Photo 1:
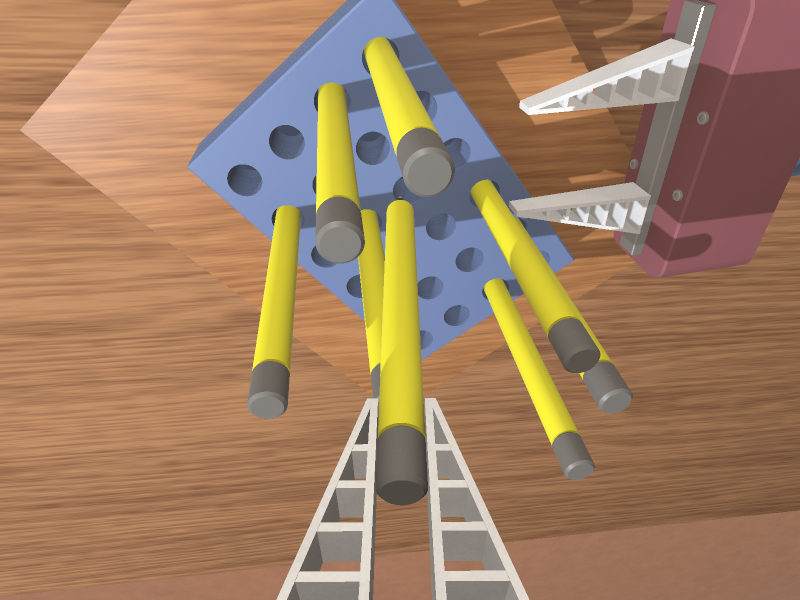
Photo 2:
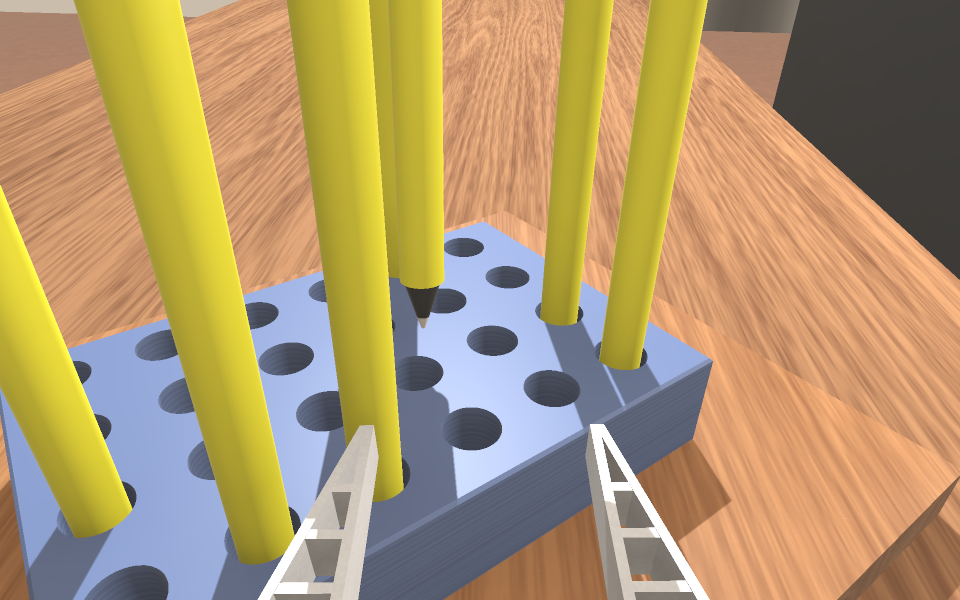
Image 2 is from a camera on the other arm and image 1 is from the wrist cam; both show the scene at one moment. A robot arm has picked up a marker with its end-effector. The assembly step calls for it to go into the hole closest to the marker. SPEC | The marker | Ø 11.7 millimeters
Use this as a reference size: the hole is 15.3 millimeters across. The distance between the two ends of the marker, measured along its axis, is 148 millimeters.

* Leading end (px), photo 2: (423, 327)
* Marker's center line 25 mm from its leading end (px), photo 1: (400, 224)
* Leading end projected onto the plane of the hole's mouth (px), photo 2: (424, 360)
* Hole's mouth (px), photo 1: (408, 190)

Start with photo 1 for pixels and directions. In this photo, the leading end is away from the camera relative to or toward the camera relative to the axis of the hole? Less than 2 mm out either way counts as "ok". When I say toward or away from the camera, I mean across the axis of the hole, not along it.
Toward

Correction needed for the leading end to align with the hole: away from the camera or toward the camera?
Away

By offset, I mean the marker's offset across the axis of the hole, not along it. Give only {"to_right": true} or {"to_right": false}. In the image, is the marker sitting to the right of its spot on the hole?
{"to_right": false}

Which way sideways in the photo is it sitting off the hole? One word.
left
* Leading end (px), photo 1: (400, 197)
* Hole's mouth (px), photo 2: (415, 372)
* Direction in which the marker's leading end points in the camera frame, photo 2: [-0.02, 0.90, 0.43]
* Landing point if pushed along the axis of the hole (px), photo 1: (397, 187)
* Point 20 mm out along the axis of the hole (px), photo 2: (412, 312)
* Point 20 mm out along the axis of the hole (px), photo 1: (415, 209)
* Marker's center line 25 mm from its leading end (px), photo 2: (421, 241)

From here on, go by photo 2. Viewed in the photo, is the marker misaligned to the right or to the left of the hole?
Right

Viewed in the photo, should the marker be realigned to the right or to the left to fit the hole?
Left
